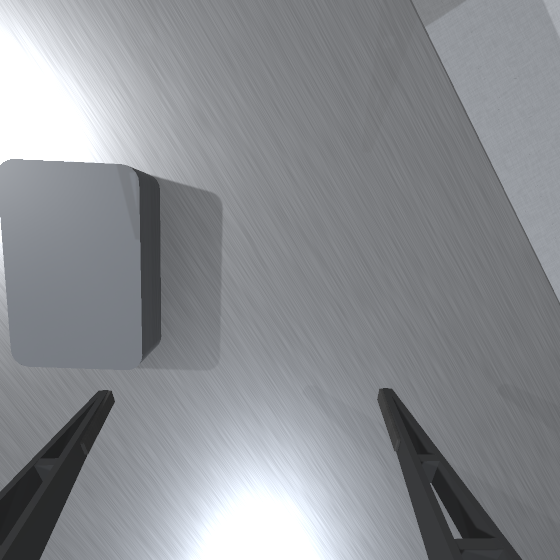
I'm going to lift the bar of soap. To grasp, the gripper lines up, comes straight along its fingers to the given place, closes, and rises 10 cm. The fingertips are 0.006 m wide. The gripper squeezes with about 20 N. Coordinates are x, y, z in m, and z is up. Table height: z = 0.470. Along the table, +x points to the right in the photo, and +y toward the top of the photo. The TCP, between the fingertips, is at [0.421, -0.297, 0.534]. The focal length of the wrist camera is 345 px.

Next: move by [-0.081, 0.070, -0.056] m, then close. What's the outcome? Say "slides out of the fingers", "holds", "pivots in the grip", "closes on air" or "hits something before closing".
holds

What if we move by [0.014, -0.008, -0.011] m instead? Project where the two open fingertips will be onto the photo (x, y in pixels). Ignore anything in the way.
[163, 400] and [402, 398]

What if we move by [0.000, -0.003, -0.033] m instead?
[147, 367] and [356, 366]

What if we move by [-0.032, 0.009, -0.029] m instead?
[69, 344] and [287, 343]
